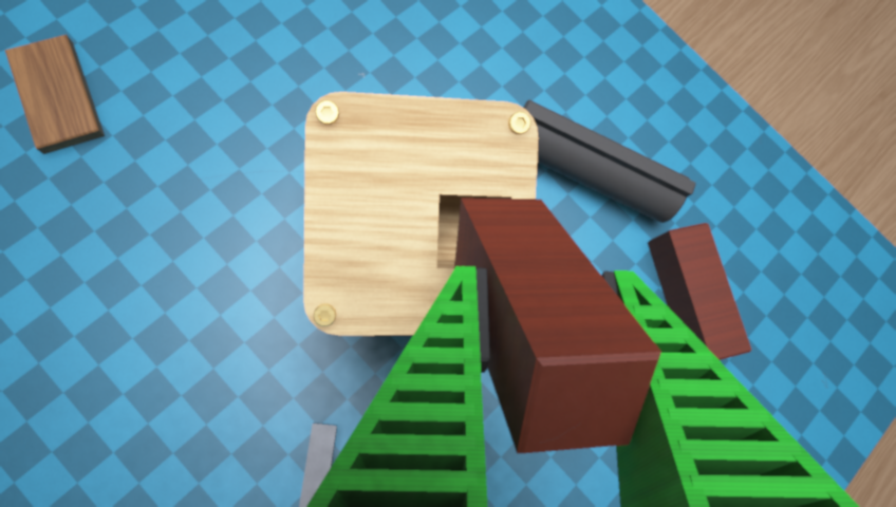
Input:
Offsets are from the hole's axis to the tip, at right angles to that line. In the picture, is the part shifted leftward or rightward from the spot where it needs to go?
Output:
It's shifted rightward.
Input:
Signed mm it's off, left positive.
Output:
-3 mm
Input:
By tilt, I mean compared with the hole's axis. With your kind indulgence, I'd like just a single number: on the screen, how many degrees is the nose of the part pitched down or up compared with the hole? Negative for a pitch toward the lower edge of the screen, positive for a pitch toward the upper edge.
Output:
+24.3°
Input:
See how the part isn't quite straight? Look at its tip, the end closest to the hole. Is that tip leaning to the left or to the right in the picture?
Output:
Left
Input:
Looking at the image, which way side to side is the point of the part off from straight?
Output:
Left
